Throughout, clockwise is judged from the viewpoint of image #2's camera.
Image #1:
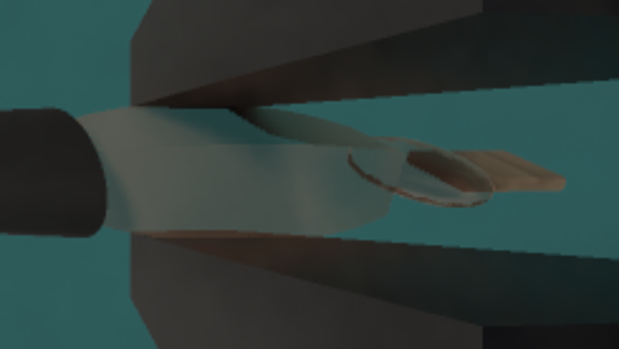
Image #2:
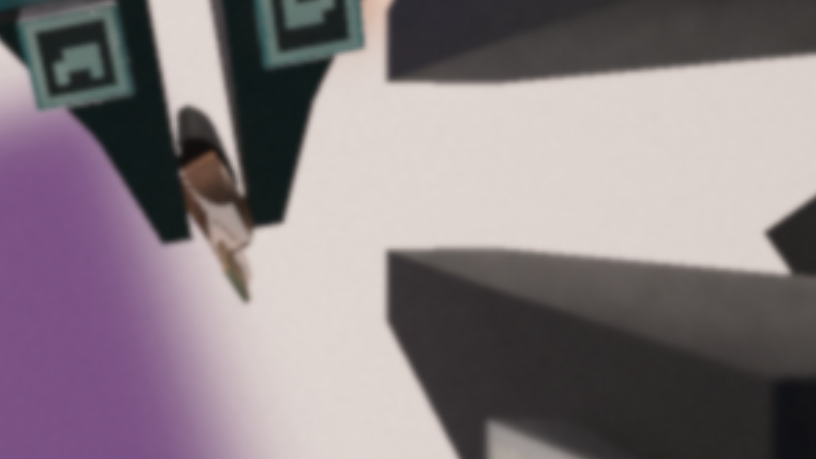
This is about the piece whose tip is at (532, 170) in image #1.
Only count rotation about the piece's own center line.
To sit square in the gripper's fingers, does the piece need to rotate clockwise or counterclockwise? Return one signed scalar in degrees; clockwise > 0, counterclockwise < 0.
21

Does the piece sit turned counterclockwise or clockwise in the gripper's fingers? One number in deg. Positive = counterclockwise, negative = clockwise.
21

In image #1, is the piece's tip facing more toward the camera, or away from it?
away
